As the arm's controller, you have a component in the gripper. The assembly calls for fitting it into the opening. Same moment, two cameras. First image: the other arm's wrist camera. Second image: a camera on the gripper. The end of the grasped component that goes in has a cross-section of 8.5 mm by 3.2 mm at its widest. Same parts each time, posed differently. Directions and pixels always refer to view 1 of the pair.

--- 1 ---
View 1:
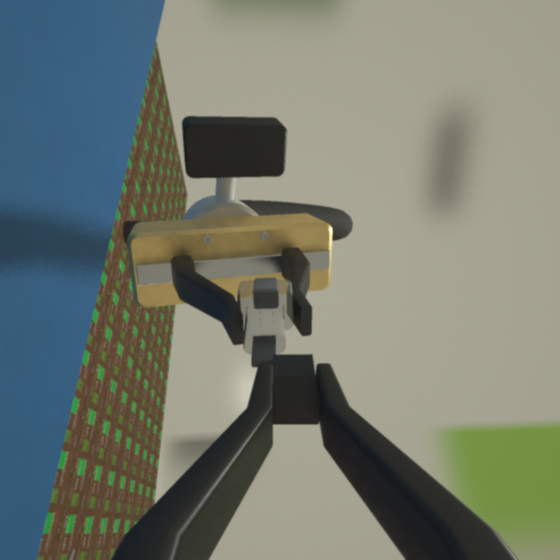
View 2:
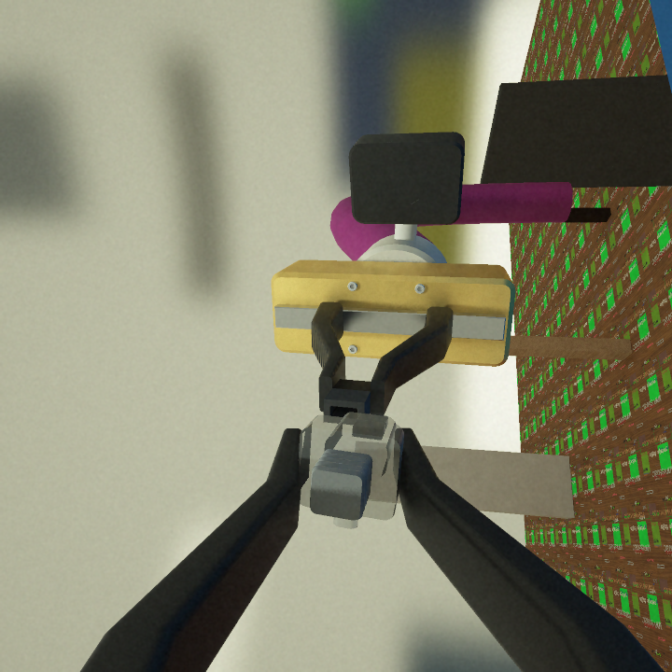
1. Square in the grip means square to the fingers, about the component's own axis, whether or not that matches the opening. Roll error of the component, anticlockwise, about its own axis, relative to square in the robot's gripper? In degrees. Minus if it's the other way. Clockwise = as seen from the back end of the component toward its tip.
-4
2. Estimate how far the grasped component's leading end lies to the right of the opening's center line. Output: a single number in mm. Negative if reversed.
-10.0
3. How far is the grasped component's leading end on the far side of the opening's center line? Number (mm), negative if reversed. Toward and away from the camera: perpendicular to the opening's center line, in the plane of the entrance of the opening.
+0.7
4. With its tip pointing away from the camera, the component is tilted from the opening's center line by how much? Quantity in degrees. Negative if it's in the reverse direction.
+4
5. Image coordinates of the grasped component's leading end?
(263, 363)
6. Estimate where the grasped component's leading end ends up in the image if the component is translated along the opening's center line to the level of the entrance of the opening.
(263, 365)
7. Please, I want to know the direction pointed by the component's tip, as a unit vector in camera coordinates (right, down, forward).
[0.01, 0.47, -0.88]

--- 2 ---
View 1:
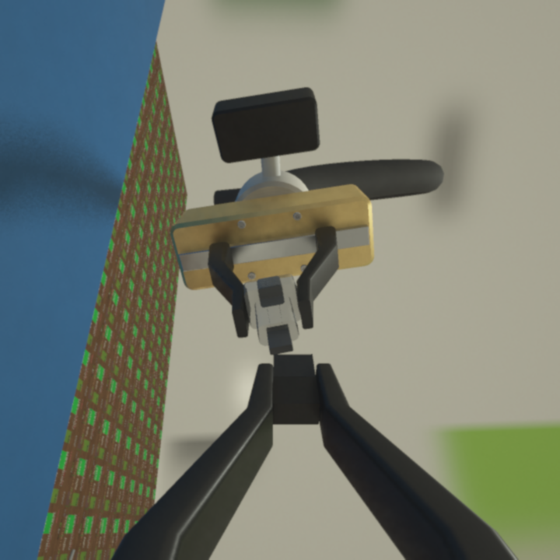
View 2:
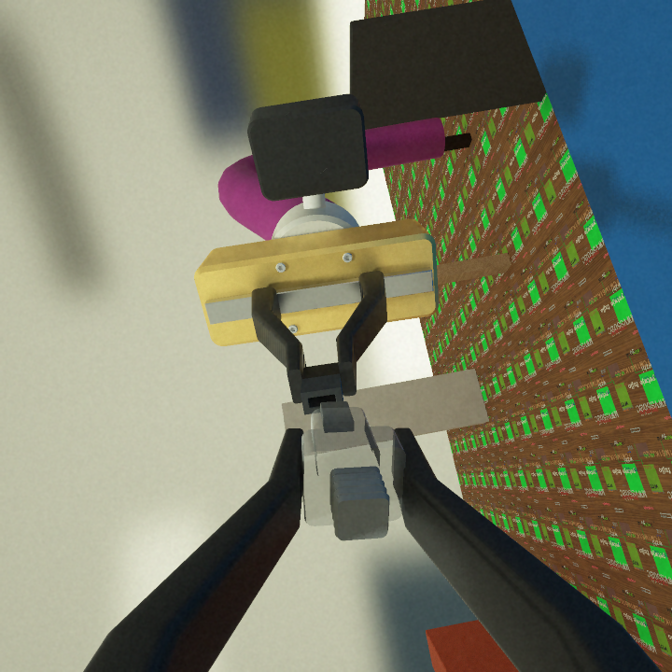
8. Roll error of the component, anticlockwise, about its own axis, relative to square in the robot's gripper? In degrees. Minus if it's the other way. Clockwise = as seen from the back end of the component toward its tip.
0
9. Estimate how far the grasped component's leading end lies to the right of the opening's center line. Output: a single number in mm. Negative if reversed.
-3.7
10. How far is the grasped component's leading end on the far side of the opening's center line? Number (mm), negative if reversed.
-1.1
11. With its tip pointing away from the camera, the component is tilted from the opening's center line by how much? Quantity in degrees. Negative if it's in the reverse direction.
0
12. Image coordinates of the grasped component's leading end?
(281, 349)
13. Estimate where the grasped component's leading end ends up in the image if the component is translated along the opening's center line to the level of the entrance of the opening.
(281, 361)
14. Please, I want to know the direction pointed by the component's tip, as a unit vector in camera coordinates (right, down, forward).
[0.10, 0.40, -0.91]

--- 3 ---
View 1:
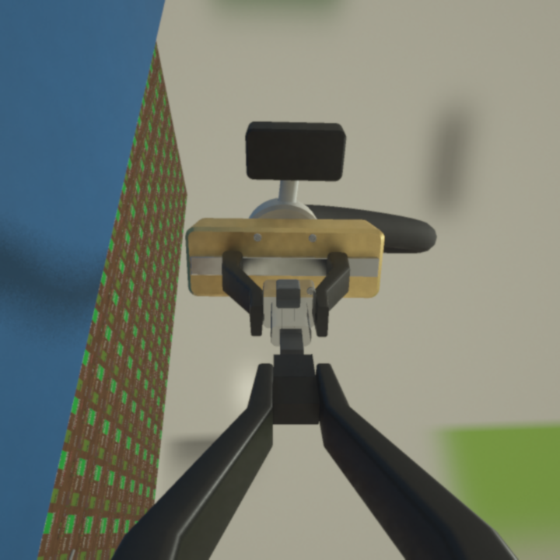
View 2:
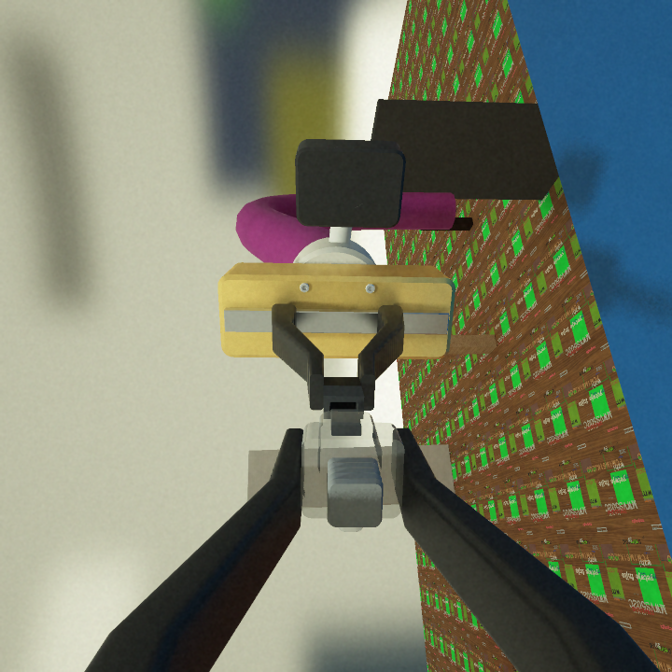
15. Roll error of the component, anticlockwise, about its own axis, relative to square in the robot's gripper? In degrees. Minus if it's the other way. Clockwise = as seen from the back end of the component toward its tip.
-1
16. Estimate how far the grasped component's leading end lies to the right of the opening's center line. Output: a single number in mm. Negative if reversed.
0.0
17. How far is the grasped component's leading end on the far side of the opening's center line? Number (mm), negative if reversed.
0.0
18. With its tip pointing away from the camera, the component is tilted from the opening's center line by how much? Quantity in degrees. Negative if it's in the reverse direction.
0
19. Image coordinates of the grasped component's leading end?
(292, 353)
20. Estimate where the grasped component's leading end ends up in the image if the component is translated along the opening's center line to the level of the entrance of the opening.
(292, 363)
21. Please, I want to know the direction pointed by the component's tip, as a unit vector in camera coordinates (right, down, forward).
[0.01, 0.41, -0.91]

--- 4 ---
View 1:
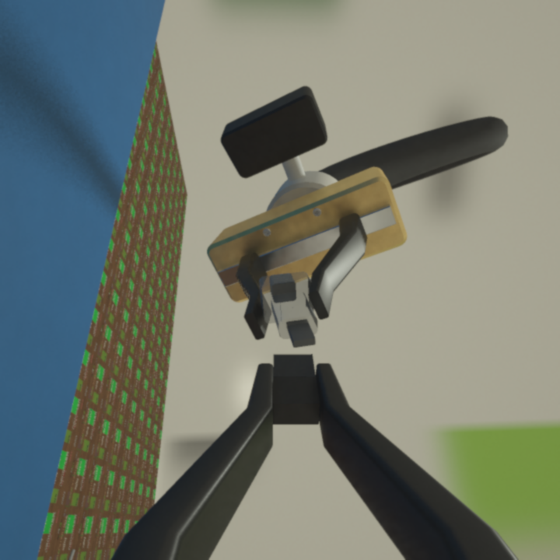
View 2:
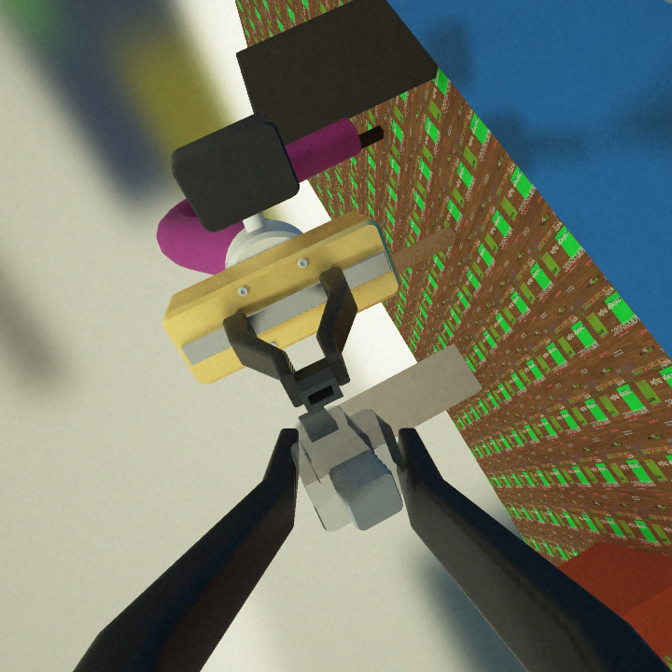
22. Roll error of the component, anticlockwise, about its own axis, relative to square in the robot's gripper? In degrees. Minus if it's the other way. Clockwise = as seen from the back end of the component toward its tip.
+22
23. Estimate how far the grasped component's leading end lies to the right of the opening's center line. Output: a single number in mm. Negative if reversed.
+4.8
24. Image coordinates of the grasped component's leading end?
(304, 342)
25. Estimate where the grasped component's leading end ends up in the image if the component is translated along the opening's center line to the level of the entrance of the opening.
(306, 362)
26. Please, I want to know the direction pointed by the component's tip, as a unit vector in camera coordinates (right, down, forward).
[0.16, 0.40, -0.90]

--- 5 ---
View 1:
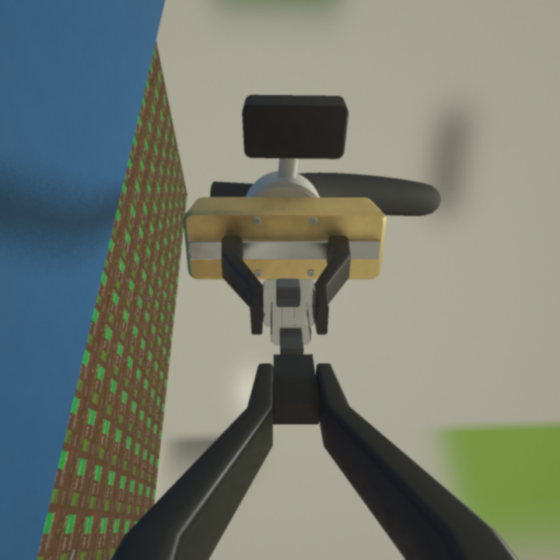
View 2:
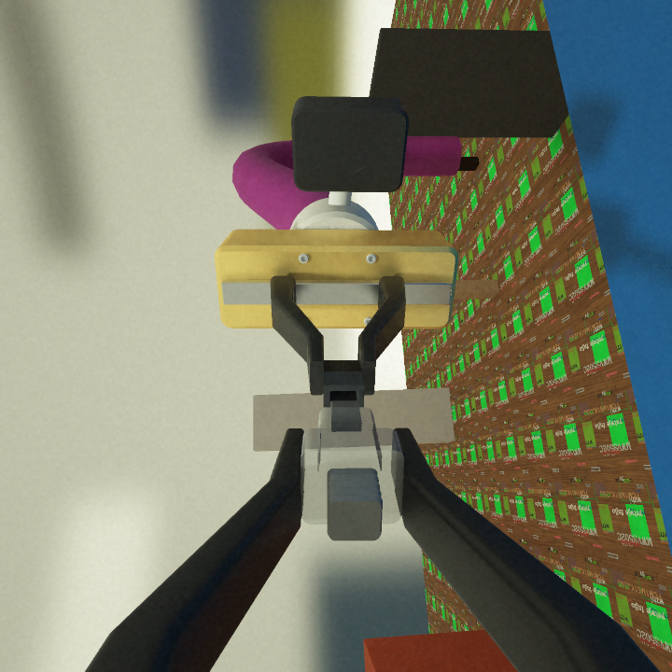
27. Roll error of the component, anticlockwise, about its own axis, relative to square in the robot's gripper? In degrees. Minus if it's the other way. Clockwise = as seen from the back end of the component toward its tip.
0
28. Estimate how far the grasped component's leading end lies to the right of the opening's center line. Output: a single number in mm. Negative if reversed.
0.0
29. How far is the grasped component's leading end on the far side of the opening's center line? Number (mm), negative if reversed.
0.0
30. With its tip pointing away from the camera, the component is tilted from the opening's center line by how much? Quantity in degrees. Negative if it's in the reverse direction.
0
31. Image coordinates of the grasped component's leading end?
(292, 352)
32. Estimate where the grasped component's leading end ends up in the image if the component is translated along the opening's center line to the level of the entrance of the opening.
(292, 363)
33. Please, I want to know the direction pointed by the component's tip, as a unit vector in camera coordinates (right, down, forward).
[0.01, 0.41, -0.91]

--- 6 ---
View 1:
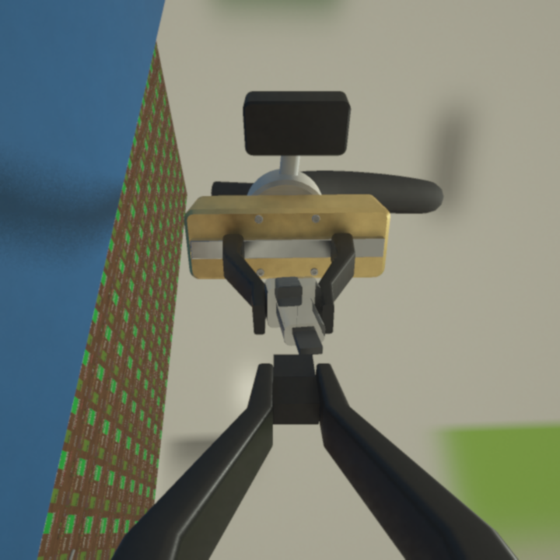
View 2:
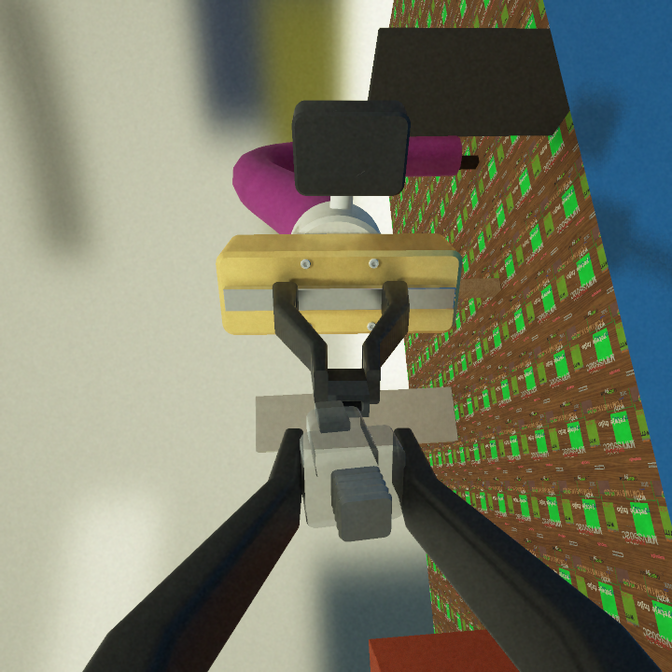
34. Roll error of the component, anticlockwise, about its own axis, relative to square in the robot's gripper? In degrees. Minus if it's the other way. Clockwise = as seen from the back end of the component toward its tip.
+1
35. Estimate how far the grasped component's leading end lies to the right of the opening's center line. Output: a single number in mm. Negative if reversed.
+6.8
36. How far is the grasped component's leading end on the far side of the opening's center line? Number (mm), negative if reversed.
-1.4
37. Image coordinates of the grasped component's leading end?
(311, 351)
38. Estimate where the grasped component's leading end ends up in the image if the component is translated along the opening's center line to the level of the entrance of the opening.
(312, 358)
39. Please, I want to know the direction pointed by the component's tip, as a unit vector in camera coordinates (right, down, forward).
[0.15, 0.40, -0.90]
